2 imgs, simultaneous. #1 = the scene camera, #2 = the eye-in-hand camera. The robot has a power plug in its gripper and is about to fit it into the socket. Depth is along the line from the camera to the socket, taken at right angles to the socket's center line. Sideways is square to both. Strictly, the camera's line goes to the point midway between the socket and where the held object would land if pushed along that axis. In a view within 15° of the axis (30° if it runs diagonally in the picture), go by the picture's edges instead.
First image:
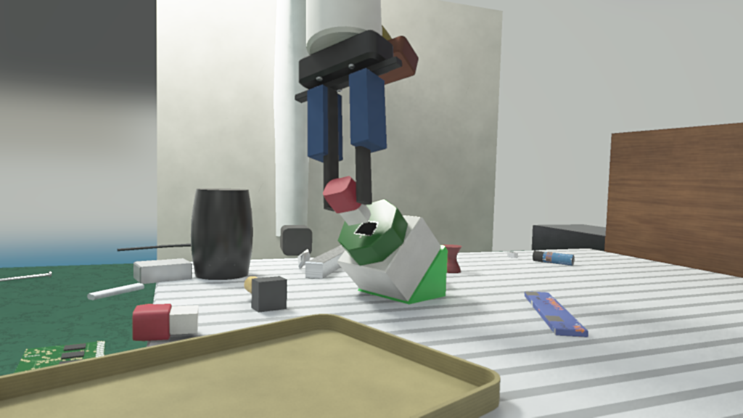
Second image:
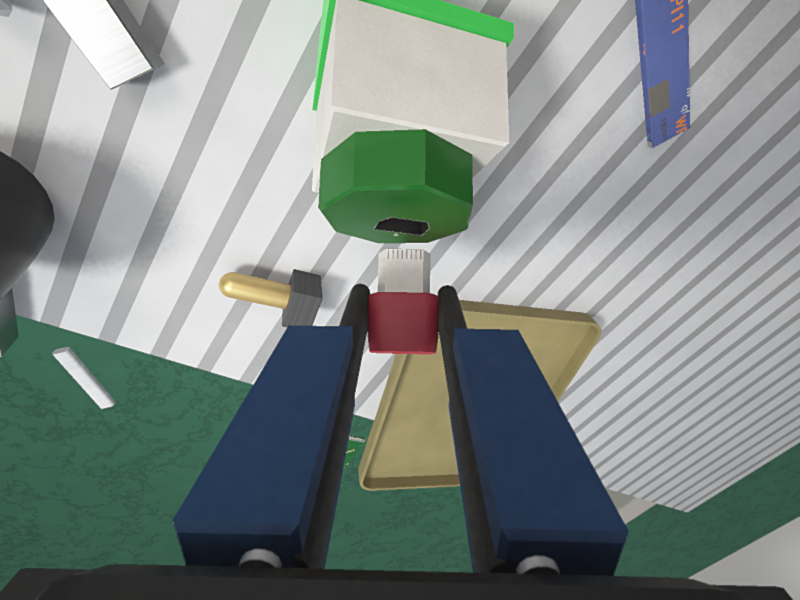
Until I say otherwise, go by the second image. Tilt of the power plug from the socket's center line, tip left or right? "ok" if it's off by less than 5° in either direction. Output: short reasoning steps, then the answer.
Tip at [404, 254]
30 mm back along its center line: [403, 331]
If it were straight, that would be at [403, 331]
The difference has a component of 0.0 px left
At about 2.69 px/mm, that's 0.0 / 2.69 = 0.0 mm
Its back end leans asin(0.0 / 30) = 0° that way
So: ok

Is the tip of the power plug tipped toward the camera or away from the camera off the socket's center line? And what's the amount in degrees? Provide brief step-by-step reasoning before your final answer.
If it were straight, the power plug would be seen about 73° from end-on
It's seen about 73° from end-on
Its back end leans 73 - 73 = 0°
So: 0°

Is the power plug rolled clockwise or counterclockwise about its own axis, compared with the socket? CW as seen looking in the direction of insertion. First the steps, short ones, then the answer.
Across its tip, its midline runs from [378, 253] to [430, 254]
Matched to the socket, that would run from [379, 251] to [428, 256]
So it's rolled about 18° counterclockwise
So: Counterclockwise
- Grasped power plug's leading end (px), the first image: [361, 217]
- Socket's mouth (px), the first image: [367, 228]
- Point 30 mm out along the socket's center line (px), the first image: [348, 203]
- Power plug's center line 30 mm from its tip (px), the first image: [341, 192]
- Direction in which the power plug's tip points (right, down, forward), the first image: [0.49, 0.68, 0.54]
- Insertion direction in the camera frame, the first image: [0.49, 0.68, 0.54]
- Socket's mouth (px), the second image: [403, 226]
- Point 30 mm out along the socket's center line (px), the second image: [402, 301]
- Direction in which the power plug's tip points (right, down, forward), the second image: [0.02, -0.98, 0.18]
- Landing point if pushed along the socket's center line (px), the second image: [405, 225]
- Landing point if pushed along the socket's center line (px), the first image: [368, 227]

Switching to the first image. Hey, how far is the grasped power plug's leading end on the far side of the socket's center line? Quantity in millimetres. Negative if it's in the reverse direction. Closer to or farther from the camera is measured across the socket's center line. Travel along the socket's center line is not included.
+0.3
